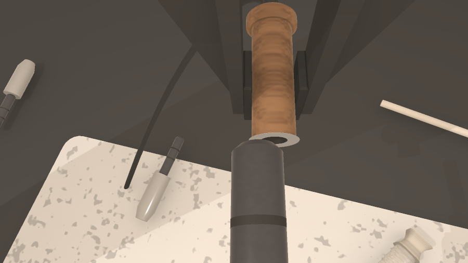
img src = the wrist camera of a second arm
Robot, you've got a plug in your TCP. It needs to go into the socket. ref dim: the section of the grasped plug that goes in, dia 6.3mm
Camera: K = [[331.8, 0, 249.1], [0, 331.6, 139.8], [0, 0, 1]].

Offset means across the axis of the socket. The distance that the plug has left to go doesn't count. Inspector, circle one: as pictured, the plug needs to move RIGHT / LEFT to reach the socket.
Right
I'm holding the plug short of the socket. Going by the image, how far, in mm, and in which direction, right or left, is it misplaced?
3 mm, left
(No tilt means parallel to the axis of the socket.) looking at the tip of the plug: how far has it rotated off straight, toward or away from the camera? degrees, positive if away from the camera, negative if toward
+6°
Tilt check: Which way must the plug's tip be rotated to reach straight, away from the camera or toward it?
The tip must be rotated 6° toward the camera.
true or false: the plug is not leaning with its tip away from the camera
false
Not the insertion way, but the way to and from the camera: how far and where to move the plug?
38 mm farther from the camera
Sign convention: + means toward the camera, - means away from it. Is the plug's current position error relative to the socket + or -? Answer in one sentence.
The error is +.
